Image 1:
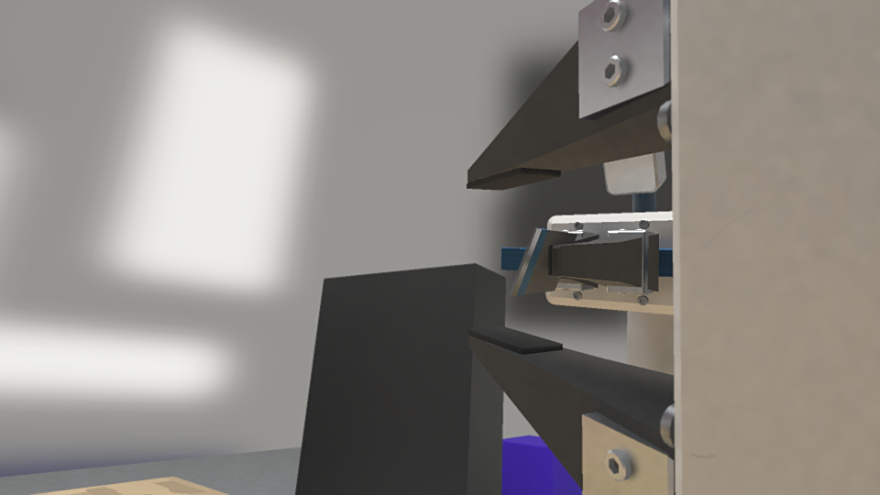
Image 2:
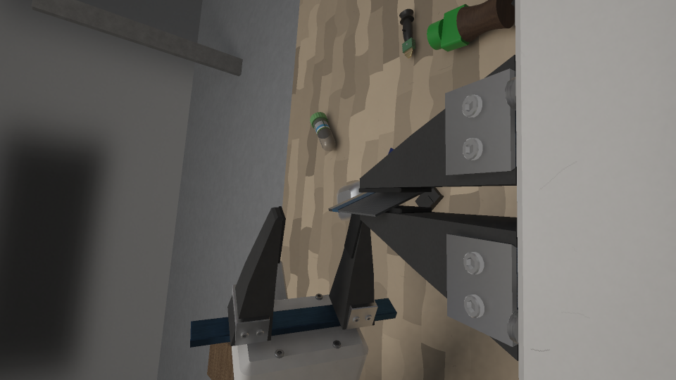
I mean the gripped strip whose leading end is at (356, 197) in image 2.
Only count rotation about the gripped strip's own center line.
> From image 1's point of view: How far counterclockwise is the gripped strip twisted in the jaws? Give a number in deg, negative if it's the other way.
-22
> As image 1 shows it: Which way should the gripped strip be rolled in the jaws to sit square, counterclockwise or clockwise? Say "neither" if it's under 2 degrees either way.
Counterclockwise
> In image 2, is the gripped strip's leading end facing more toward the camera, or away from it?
Away
